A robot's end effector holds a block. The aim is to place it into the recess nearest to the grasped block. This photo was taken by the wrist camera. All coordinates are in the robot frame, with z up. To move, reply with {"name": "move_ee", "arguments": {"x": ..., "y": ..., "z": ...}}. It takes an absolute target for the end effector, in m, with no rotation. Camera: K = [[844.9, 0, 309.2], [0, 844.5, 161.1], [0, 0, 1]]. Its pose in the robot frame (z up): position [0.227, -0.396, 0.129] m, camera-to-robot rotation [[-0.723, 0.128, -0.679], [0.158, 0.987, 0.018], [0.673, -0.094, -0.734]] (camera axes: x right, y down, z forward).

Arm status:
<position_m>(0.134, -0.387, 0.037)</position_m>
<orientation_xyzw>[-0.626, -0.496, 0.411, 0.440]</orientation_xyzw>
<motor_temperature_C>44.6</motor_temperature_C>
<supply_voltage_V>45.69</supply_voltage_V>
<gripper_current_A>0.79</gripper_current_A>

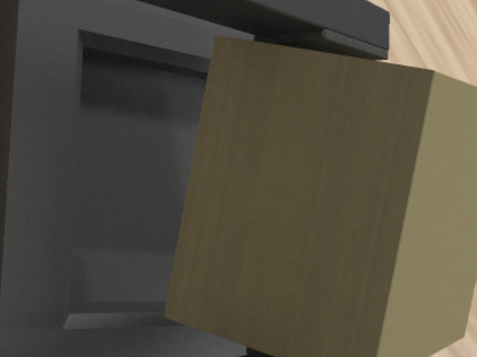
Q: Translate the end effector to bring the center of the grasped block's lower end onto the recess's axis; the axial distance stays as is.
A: {"name": "move_ee", "arguments": {"x": 0.134, "y": -0.387, "z": 0.037}}
